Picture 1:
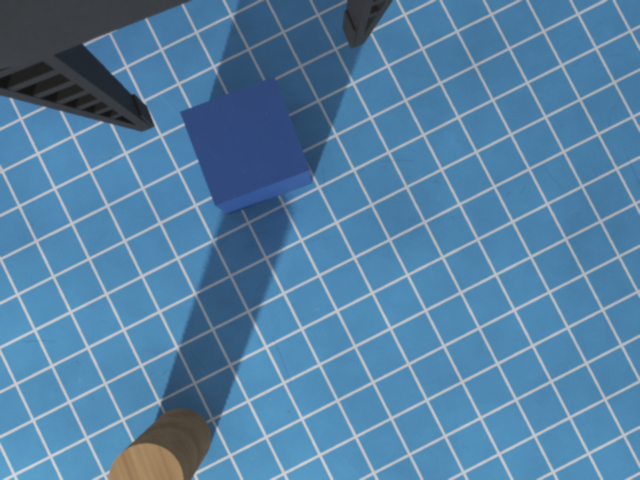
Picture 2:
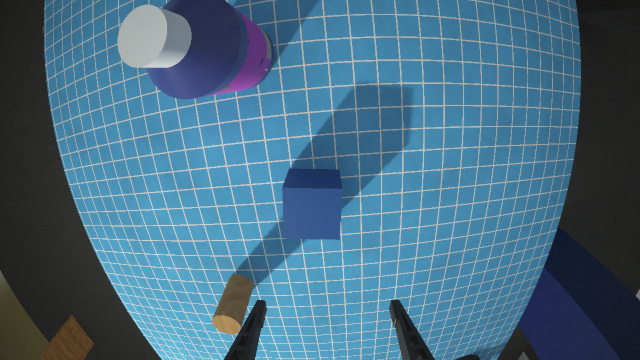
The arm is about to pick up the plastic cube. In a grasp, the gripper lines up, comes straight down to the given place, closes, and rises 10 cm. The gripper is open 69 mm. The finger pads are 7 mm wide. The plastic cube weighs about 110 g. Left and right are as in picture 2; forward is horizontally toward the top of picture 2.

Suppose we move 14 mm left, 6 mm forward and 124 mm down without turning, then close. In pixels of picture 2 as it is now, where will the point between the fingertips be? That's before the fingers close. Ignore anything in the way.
(311, 201)

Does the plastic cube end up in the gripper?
Yes

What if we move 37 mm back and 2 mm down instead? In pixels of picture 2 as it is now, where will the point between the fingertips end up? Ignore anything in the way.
(327, 341)

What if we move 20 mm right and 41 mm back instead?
(357, 346)

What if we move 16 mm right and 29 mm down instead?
(352, 273)

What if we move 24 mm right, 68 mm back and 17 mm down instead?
(358, 348)
